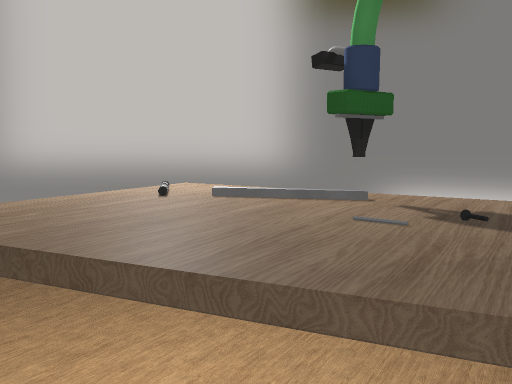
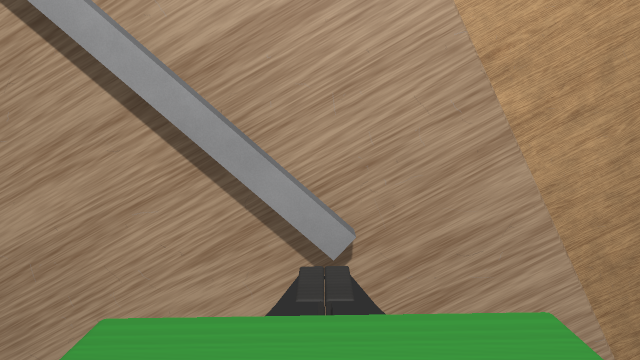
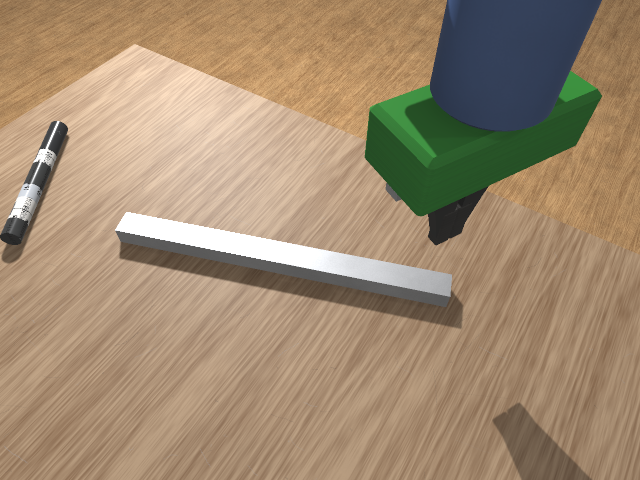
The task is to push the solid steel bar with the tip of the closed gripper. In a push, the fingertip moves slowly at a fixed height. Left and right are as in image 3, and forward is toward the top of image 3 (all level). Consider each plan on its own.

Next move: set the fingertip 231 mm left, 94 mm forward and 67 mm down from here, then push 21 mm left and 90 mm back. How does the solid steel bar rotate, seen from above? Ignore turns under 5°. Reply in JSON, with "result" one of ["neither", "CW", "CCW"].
{"result": "CCW"}

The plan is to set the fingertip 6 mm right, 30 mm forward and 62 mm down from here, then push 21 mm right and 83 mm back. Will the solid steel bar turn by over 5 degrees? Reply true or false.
true

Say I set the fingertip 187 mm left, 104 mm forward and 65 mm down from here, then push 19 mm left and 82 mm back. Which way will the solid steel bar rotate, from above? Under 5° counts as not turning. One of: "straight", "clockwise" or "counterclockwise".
counterclockwise

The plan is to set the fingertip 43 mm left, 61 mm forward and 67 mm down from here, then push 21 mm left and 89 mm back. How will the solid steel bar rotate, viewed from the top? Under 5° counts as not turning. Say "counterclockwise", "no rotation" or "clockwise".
clockwise

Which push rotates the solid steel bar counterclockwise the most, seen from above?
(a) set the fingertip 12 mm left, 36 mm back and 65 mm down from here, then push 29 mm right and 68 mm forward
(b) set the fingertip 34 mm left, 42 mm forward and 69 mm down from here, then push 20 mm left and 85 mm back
(a)

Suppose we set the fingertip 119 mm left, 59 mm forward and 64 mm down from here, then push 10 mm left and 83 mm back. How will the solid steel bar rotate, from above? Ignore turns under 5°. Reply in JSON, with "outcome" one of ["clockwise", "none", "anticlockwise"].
{"outcome": "anticlockwise"}

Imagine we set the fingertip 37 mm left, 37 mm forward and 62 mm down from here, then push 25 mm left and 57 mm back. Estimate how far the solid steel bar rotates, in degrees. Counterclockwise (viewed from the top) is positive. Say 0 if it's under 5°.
-22

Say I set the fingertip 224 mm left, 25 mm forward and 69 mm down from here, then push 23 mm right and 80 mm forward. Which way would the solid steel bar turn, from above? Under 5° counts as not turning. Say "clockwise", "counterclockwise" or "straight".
clockwise

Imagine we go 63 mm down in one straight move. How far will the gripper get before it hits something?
About 58 mm
